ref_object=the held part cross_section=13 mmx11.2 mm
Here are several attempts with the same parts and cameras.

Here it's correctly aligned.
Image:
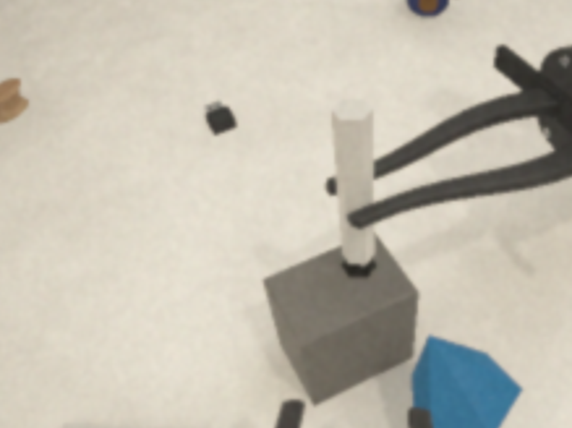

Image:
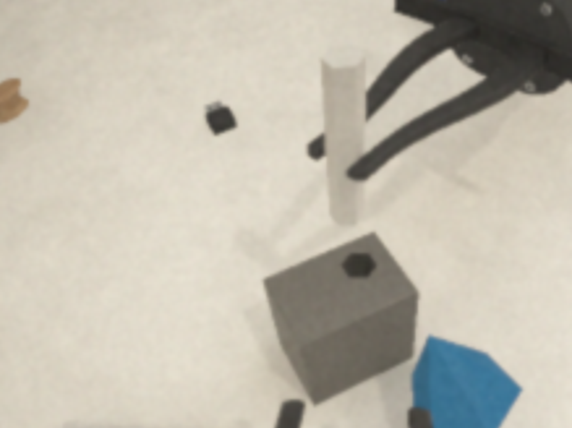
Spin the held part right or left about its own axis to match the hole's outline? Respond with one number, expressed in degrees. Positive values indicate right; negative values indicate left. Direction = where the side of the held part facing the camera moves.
-7
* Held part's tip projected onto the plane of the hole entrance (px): (350, 259)
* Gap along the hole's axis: 27.4 mm

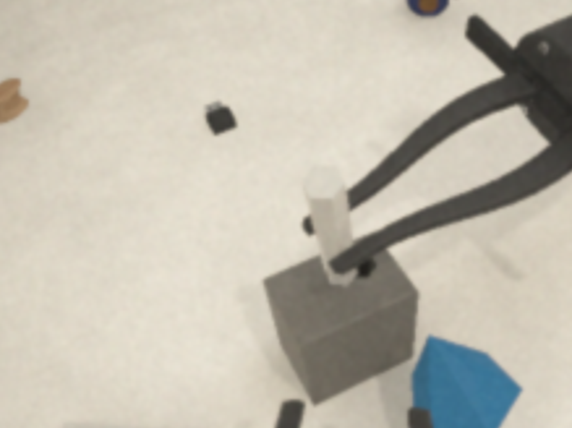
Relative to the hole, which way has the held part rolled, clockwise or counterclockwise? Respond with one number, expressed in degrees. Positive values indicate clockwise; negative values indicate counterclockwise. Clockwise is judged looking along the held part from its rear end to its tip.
4
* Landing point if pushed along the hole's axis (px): (341, 274)
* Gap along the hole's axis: 1.7 mm

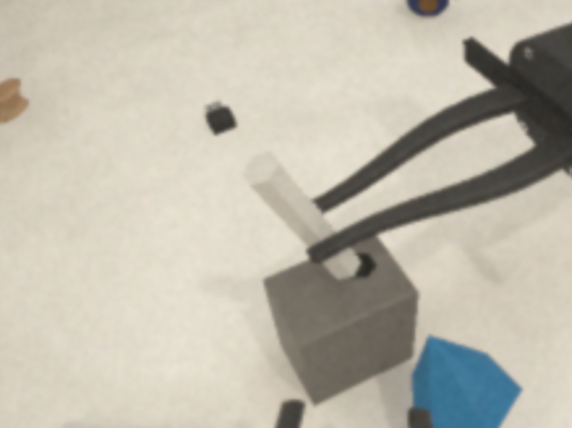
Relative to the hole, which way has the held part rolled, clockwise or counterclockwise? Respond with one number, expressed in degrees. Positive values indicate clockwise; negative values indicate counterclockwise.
-1
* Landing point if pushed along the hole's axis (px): (345, 271)
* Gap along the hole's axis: 4.1 mm

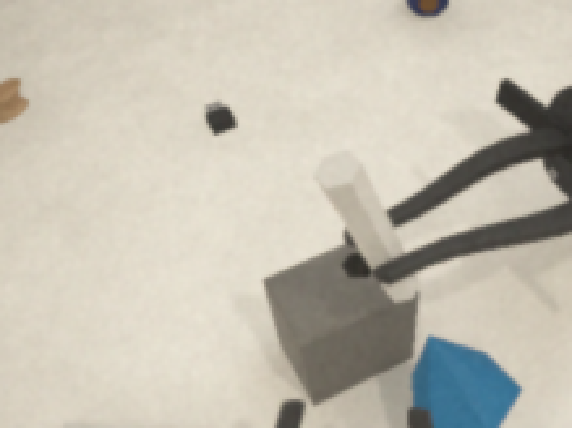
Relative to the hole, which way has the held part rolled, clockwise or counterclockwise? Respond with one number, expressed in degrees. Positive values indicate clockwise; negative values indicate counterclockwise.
-5
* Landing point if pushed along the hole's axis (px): (400, 315)
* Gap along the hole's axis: 19.0 mm
